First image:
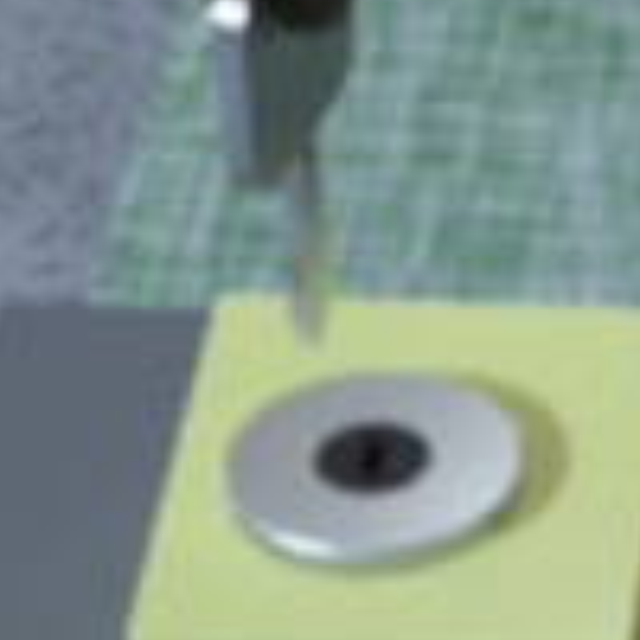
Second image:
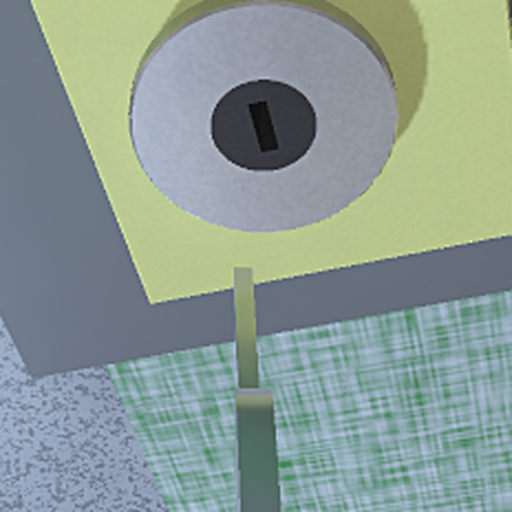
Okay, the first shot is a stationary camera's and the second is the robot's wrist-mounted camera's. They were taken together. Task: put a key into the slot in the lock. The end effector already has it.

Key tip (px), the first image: (312, 340)
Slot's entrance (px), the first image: (373, 458)
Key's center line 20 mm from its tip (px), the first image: (299, 185)
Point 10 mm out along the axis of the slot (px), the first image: (365, 383)
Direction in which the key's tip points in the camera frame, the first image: [-0.07, 0.72, 0.69]
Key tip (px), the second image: (242, 274)
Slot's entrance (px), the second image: (263, 126)
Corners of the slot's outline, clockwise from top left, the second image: (247, 104), (266, 100), (279, 148), (261, 152)
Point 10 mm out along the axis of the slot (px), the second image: (264, 174)
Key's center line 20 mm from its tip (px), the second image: (249, 414)
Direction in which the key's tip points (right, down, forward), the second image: [-0.03, -0.62, 0.78]
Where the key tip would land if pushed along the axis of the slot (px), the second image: (242, 171)
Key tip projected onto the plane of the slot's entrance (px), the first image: (329, 489)
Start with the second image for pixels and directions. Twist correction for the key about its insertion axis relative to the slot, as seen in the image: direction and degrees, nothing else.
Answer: counterclockwise 14°
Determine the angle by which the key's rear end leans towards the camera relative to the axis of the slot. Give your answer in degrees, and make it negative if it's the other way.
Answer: -1
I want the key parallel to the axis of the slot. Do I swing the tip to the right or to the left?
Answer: Right
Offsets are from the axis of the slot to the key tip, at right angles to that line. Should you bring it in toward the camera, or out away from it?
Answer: In toward the camera
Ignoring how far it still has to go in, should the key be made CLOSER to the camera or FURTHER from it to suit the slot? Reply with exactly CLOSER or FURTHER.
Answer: CLOSER
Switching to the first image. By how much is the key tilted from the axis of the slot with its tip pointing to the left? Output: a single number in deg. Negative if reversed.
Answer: 1
